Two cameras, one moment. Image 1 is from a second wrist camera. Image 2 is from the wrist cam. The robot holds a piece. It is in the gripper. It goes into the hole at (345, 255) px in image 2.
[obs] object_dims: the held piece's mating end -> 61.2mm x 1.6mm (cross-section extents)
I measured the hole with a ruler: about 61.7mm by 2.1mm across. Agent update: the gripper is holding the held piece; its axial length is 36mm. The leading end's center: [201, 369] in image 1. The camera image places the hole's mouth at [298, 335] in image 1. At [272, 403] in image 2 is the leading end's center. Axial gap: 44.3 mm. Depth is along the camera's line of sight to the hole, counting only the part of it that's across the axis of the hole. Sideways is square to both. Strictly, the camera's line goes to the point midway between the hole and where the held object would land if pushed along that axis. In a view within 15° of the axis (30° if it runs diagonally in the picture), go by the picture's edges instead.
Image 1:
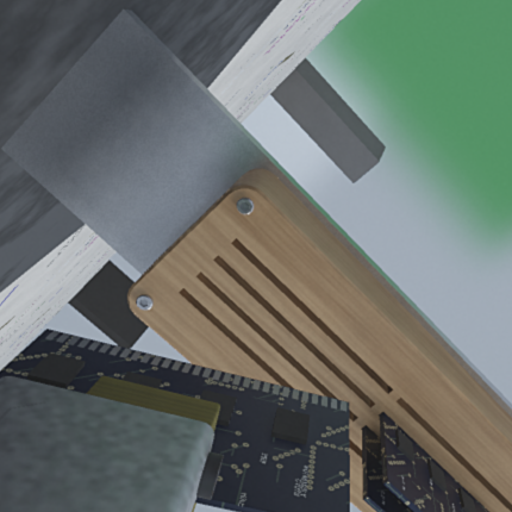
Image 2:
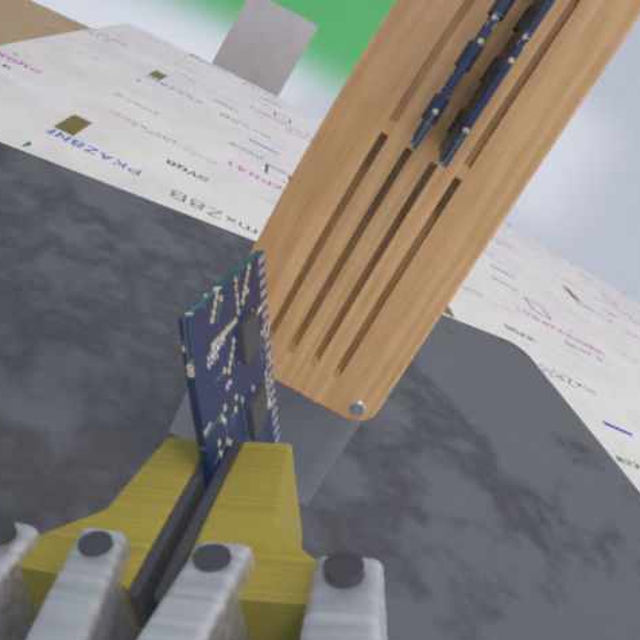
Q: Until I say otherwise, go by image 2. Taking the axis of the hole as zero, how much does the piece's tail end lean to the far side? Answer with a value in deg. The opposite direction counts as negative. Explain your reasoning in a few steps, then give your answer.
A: Leading end at [272, 403]
10 mm back along its center line: [259, 428]
If it were straight, that would be at [260, 428]
The difference has a component of 0.1 px to the near side
At about 4.5 px/mm, that's 0.1 / 4.5 = 0.0 mm
Its tail end leans asin(0.0 / 10) = 0° that way
So: 0
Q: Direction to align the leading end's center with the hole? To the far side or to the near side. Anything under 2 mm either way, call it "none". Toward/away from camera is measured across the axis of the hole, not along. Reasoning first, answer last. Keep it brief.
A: Image 2: leading end at [272, 403], hole at [345, 255]
Image 1: leading end at [201, 369], hole at [298, 335]
Let g be the gap along the axis, d the offset away from image 2's camera, and s the offset to the right in image 2
s ≈ 0.7 mm
In image 2 it looks 32.2 mm out along the axis: 0.29 g + 0.96 d - 0.01 s = 32.2
In image 1 it looks 10.4 mm out along the axis: 0.44 g - 0.48 d + 0.76 s = 10.4
Solving: g = 44.4 mm, d = 20.1 mm
So: near side
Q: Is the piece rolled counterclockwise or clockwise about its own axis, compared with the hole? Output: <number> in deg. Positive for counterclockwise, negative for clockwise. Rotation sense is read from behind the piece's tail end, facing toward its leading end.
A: 31
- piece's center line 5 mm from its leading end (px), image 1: [196, 381]
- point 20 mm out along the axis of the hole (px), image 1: [290, 370]
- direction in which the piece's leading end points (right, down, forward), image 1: [-0.02, -0.33, 0.94]
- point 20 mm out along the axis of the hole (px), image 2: [332, 278]
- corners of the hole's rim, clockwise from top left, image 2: [404, 148], [412, 153], [294, 352], [287, 348]
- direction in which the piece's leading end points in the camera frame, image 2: [0.01, -0.34, 0.94]
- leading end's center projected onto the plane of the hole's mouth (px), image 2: [312, 323]
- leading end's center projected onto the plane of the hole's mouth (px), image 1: [241, 288]
